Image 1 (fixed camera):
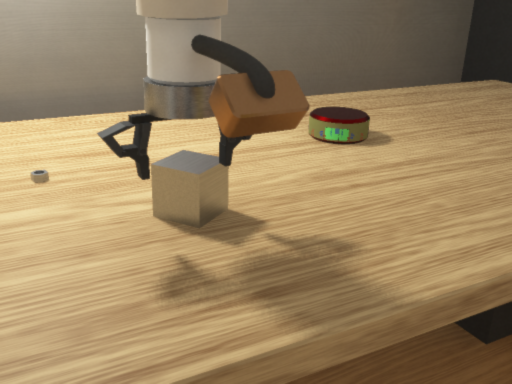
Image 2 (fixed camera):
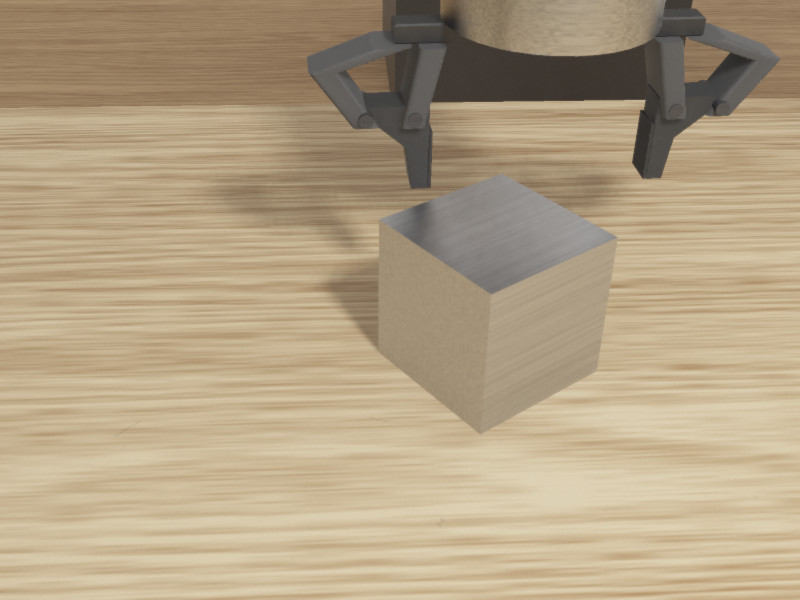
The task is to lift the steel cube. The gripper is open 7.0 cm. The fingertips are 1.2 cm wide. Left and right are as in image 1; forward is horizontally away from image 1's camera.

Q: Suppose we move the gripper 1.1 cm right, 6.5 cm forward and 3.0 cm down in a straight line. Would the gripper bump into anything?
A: Yes.
